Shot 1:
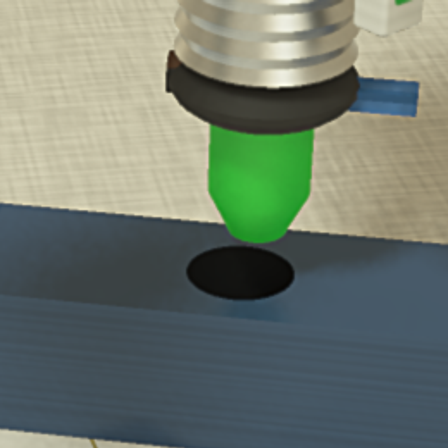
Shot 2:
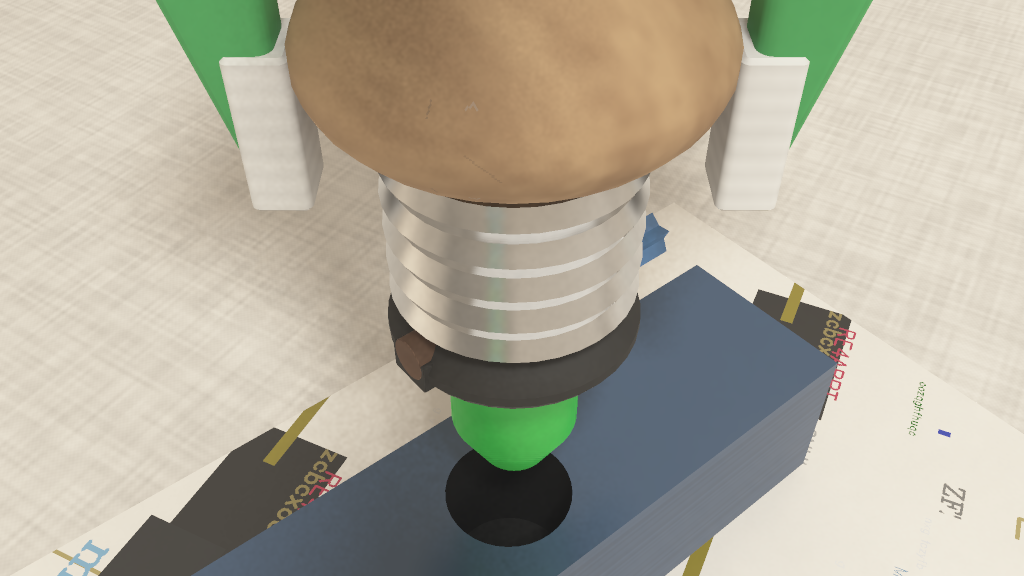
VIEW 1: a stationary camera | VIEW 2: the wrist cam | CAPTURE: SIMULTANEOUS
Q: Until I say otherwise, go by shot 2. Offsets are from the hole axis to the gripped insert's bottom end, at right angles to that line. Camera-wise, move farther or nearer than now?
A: Nearer
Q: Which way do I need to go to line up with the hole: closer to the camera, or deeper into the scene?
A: Closer to the camera.
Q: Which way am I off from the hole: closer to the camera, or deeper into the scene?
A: Deeper into the scene.
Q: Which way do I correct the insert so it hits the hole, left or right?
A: left
